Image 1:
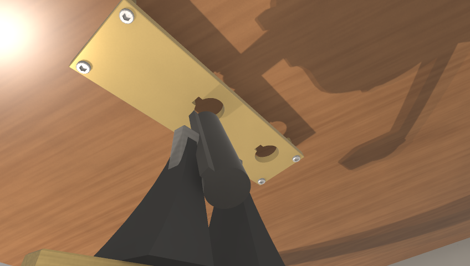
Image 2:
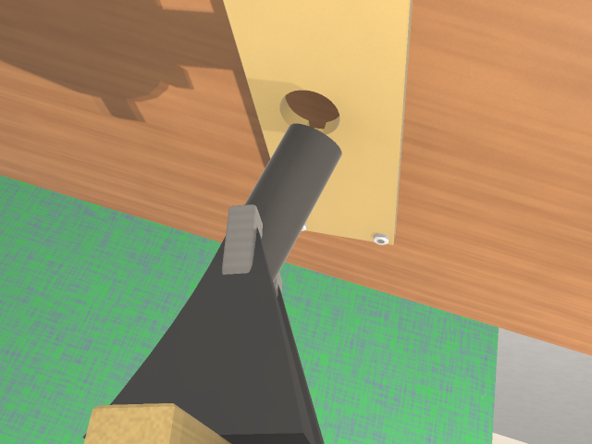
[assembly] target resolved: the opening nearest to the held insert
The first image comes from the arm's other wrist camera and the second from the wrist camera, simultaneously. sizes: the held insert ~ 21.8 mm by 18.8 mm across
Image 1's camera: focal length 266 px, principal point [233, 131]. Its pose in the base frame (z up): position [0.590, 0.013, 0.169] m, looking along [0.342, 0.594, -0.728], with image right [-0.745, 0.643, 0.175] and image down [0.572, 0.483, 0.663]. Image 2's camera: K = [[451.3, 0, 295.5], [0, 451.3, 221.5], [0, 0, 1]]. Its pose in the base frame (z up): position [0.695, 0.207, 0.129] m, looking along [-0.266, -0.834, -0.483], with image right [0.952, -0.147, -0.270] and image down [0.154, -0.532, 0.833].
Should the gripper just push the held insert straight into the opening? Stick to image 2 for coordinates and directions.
No. Swing the held insert's back end 9.6 degrees to the right and 18.4 degrees toward the viewer, pivoting on its tip. Shift the held insert 4.6 mm to the left and 1.4 mm away from the viewer. Then slide it straight in.
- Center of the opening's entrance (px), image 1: [209, 110]
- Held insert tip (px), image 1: [205, 125]
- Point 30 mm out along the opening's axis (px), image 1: [215, 141]
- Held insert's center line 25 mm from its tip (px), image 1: [210, 140]
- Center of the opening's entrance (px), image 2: [309, 114]
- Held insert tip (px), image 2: [315, 141]
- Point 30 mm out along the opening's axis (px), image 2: [283, 187]
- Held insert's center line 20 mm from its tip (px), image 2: [284, 196]
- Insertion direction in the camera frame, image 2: [0.27, -0.83, 0.48]
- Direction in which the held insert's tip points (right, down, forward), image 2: [0.47, -0.86, 0.18]
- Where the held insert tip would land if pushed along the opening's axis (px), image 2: [323, 116]
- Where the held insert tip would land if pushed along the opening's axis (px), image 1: [204, 114]
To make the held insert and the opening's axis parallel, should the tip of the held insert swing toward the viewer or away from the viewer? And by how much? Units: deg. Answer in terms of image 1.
20.4 degrees toward
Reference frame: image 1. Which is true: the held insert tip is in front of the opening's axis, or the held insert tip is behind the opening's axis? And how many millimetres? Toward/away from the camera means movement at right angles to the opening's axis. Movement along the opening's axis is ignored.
2.7 mm behind
